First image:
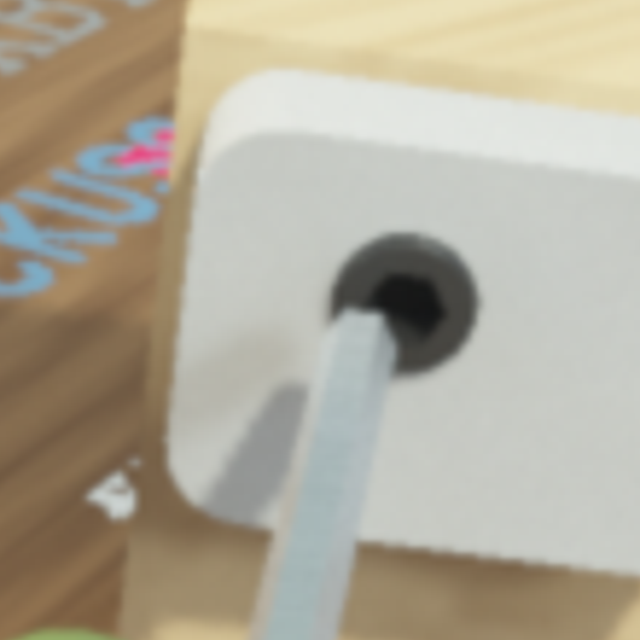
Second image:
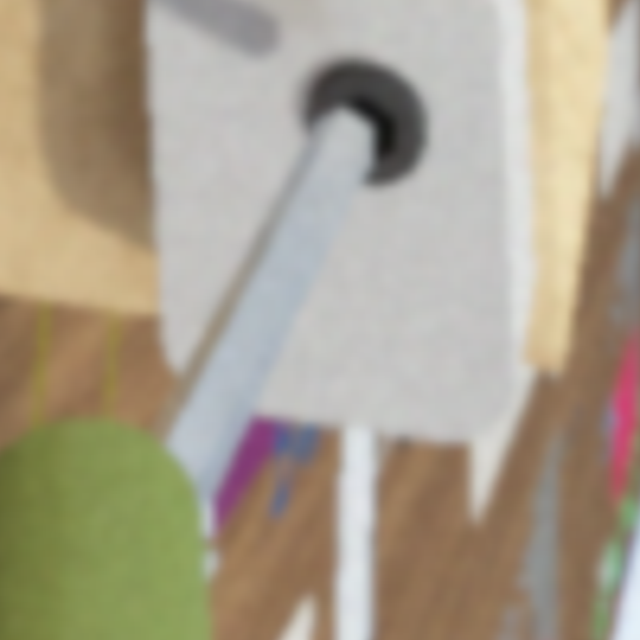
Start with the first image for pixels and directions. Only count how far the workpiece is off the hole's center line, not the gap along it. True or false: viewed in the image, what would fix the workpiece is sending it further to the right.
True
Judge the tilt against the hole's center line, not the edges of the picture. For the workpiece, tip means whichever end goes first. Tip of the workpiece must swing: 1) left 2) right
1
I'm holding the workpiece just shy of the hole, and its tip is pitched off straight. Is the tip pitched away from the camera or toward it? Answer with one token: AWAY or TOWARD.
TOWARD
